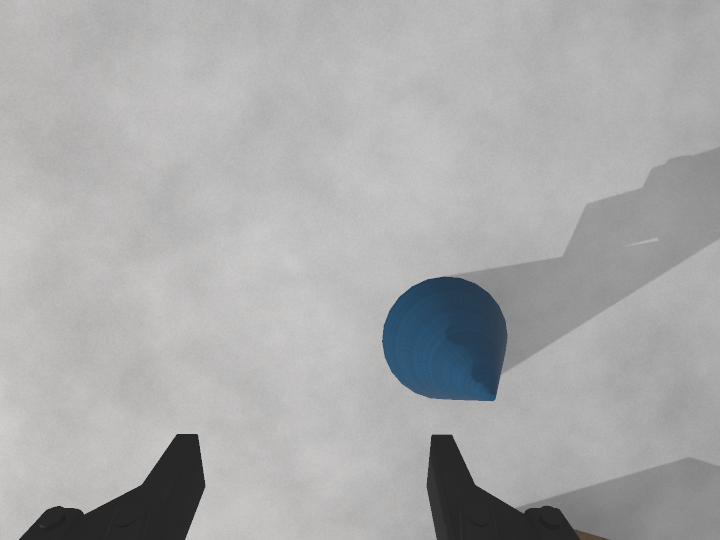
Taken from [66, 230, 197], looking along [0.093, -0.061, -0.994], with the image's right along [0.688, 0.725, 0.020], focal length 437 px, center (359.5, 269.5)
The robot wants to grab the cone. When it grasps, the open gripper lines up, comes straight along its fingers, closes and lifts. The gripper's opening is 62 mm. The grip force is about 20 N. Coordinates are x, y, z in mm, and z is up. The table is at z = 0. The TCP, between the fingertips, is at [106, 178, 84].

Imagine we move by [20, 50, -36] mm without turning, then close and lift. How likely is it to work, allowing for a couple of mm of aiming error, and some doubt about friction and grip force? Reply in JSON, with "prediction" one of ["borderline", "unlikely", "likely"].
{"prediction": "likely"}
